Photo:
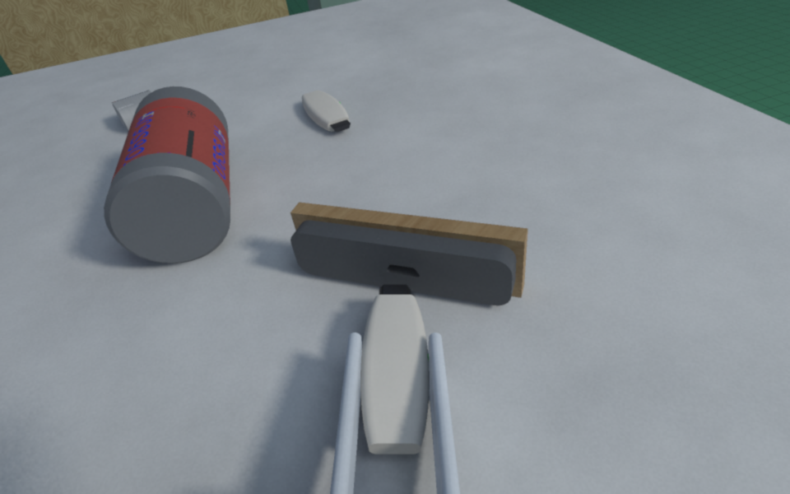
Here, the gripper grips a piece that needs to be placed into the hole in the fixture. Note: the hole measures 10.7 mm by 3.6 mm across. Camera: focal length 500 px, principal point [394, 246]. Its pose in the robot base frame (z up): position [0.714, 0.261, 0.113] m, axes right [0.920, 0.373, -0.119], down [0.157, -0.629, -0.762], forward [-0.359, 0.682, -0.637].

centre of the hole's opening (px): [402, 270]
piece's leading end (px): [394, 287]
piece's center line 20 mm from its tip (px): [394, 342]
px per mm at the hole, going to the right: 3.3
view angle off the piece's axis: 47.5 deg
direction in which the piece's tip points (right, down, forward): [0.00, -0.68, 0.73]
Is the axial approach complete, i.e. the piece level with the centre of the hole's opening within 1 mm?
no
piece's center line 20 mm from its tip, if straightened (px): [369, 338]
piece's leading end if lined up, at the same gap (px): [394, 286]
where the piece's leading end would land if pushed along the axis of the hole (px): [402, 271]
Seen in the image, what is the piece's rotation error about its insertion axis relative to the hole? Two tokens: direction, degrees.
clockwise 7.3
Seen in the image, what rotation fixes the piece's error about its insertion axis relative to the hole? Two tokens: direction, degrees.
anticlockwise 7.3
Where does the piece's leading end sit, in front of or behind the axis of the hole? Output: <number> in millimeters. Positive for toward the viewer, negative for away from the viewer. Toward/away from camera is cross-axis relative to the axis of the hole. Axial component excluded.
0
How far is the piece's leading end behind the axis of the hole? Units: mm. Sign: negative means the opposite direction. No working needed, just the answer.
0
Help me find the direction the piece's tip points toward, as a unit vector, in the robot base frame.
[-0.37, 0.93, 0.05]
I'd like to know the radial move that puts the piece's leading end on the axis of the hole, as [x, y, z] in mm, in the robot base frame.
[0.0, 0.0, 0.2]
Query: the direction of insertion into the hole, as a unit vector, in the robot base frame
[-0.04, 1.00, 0.00]
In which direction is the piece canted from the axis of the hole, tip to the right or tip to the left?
left
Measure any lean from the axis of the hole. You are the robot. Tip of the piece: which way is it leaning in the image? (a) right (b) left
b
